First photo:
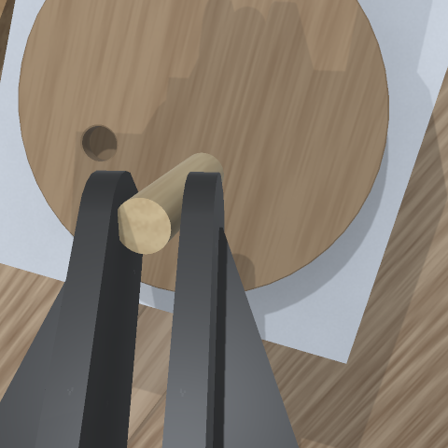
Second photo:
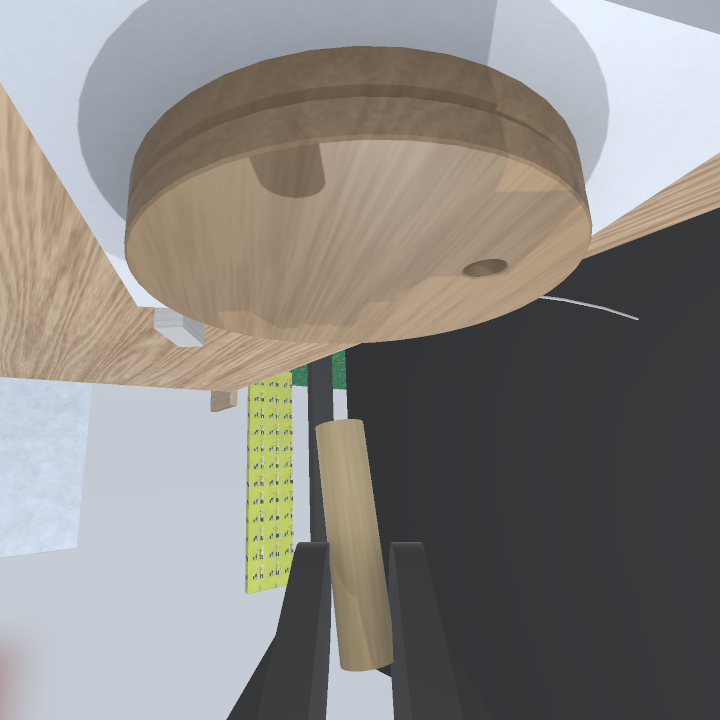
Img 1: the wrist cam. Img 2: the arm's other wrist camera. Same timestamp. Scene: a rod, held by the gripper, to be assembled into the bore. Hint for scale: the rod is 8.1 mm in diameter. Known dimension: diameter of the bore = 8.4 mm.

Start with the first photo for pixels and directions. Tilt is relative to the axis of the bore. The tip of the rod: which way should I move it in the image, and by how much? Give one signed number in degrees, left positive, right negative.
5°
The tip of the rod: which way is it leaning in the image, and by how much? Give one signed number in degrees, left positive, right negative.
-5°
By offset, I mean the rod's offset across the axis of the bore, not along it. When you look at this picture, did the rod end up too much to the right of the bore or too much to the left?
right
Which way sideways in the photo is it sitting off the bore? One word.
right
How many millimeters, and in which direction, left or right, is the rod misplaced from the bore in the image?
29 mm, right
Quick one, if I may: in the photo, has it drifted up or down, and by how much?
Down, 4 mm
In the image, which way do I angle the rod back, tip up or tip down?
Tip down
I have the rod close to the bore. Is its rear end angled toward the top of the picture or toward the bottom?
Bottom
